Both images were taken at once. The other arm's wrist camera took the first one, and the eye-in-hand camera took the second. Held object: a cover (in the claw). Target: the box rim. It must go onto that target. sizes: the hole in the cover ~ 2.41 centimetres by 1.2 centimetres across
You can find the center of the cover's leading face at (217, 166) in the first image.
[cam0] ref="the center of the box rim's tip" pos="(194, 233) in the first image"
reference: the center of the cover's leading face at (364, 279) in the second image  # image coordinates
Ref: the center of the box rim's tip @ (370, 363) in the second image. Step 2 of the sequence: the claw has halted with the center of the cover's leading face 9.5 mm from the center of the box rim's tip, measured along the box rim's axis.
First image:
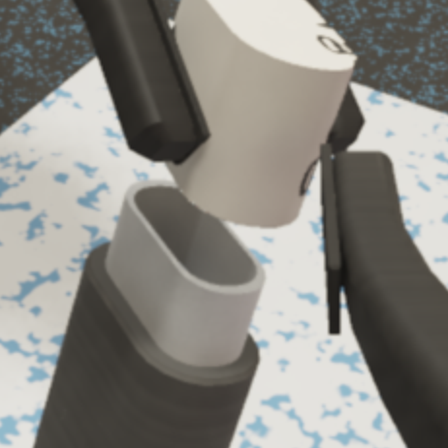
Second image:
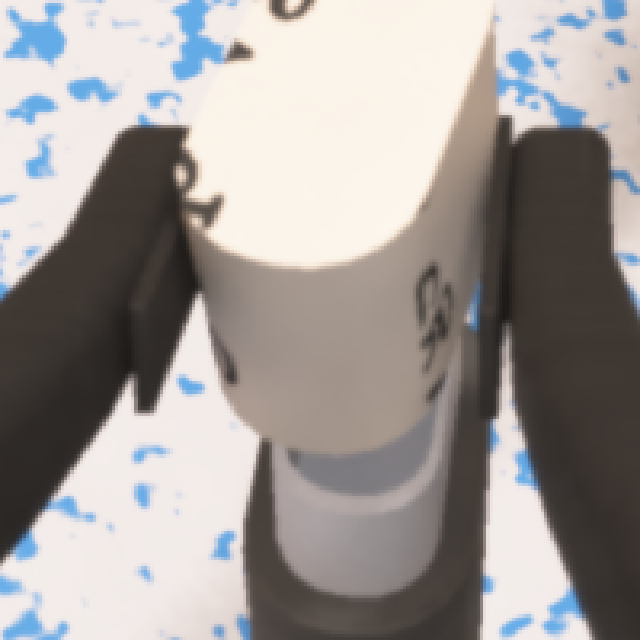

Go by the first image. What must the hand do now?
Swing the cover's back end 3° closer to the camera, pivoting on its leading end. Turn it 10° counterclockwise, as seen from its back end. Then guide it straight on.
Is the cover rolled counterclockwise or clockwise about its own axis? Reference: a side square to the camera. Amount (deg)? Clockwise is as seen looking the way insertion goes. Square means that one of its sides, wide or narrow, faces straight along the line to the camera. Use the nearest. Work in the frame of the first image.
Counterclockwise, 29°
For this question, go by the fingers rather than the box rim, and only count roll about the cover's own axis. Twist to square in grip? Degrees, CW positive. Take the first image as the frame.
-14°
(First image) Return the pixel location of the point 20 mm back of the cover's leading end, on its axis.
(269, 15)
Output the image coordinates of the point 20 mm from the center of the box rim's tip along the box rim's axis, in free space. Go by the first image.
(239, 90)
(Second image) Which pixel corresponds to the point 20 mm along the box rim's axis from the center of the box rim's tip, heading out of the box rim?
(366, 180)
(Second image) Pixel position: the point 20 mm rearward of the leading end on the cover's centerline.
(340, 85)
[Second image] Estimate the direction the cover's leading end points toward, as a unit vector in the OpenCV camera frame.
[0.06, 0.72, 0.69]
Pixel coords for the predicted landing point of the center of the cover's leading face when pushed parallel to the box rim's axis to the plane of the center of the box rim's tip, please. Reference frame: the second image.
(366, 362)
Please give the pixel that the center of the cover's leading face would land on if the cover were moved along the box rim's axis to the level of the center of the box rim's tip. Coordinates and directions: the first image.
(196, 233)
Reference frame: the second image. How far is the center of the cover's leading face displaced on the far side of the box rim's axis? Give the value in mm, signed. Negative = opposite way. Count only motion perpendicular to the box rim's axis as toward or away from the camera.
0.1
